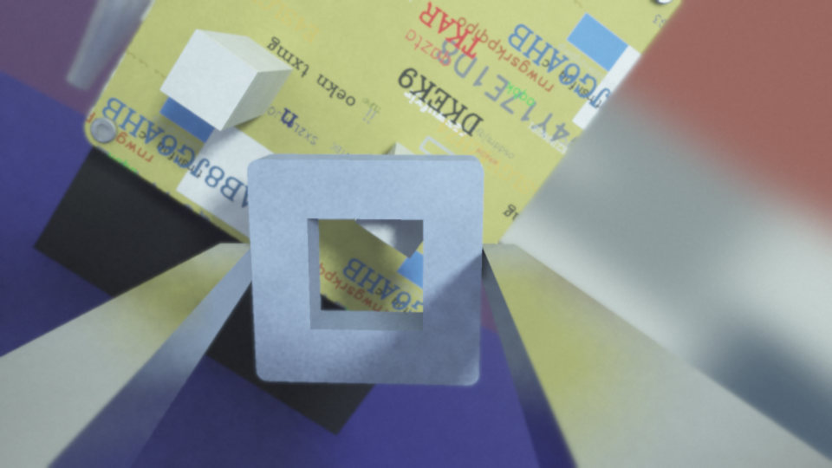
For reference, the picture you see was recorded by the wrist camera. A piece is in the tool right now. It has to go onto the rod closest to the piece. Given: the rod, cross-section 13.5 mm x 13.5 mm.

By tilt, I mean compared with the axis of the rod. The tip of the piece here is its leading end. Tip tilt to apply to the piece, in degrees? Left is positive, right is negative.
+3°

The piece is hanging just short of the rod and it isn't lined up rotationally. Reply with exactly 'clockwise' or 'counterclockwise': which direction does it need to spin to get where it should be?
clockwise

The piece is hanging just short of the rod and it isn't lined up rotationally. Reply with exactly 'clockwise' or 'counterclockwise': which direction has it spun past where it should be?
counterclockwise

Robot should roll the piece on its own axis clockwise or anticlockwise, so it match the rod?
clockwise

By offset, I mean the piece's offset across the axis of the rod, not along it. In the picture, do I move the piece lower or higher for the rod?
Move it higher in the picture.

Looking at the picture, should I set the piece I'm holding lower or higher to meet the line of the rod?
higher

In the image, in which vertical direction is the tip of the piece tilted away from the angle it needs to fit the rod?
Down

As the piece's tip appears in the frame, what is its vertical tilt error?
Tip tilted down

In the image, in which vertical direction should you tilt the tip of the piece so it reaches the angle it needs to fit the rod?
Up

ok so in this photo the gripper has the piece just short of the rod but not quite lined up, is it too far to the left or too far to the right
too far to the left

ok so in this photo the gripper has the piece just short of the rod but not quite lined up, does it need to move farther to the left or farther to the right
farther to the right
